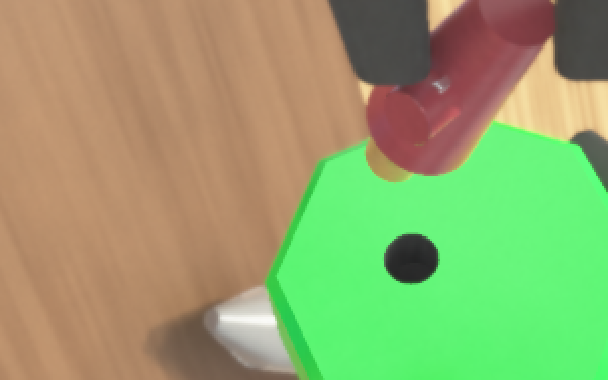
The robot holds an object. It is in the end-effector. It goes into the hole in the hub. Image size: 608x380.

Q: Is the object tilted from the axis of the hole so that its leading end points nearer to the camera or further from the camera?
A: Further
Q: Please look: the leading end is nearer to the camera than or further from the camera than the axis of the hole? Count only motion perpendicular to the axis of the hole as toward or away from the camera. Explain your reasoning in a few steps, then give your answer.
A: Leading end at [390, 158], hole at [411, 258]
Gap along the axis ≈ 30.1 mm
Pushed straight in, it lands at [404, 290]
Its miss has a component of 31.4 px nearer to the camera
Scale that way ≈ 8.33 px/mm
Offset = 31.4 / 8.33 = 3.8 mm
Answer: Nearer
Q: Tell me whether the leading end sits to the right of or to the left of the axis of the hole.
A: Left
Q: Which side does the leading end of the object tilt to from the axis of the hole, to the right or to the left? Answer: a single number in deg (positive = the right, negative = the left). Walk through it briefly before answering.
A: Leading end at [390, 158]
20 mm back along its center line: [478, 55]
If it were straight, that would be at [377, 41]
The difference has a component of 98.9 px to the right
At about 12.02 px/mm, that's 98.9 / 12.02 = 8.2 mm
Its back end leans asin(8.2 / 20) = 24° that way, so its leading end points to the left
Answer: -24
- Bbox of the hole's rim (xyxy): [384, 234, 438, 283]
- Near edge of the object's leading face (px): [391, 183]
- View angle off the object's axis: 34°
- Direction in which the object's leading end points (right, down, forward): [-0.41, 0.44, 0.80]
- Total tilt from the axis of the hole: 25°
